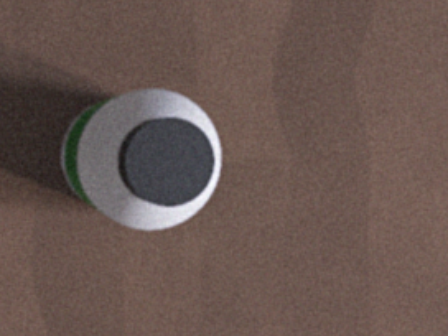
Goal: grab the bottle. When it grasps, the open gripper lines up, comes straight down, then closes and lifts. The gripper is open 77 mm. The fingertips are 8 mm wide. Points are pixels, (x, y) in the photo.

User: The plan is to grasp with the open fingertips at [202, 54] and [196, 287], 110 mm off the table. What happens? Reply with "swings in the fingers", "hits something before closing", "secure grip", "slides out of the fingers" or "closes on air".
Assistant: slides out of the fingers
